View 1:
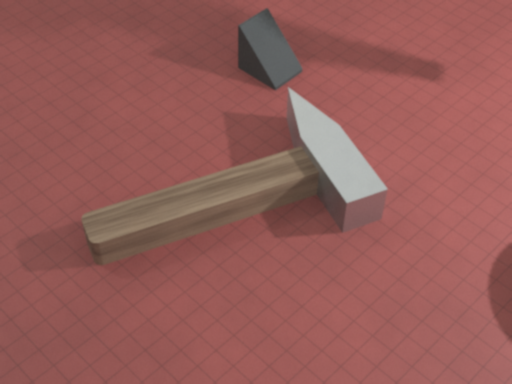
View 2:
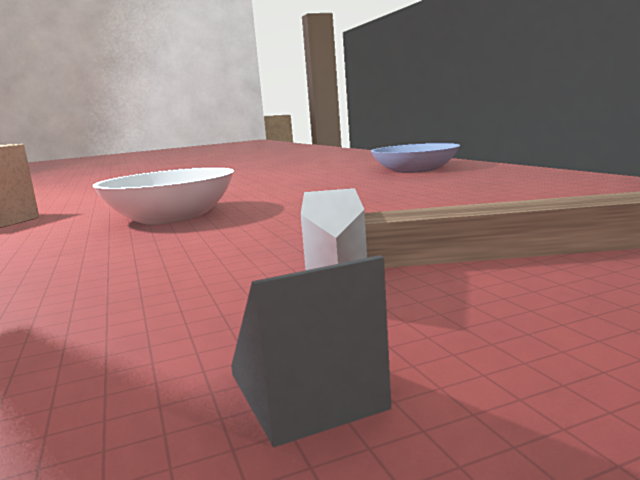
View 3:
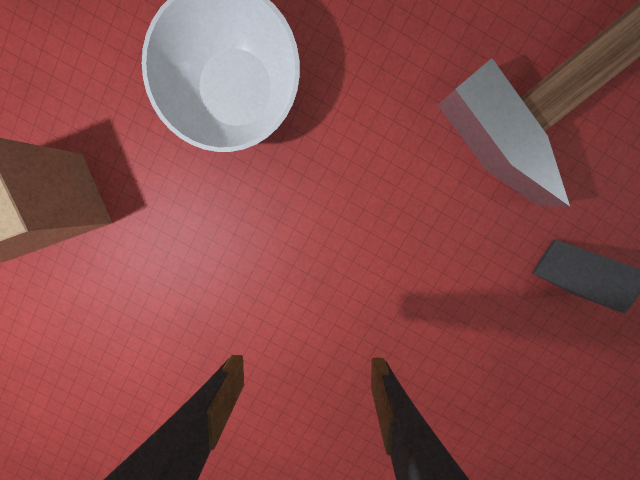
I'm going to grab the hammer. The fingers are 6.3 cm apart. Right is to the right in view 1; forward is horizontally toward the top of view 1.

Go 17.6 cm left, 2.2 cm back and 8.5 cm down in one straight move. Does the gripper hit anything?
No.
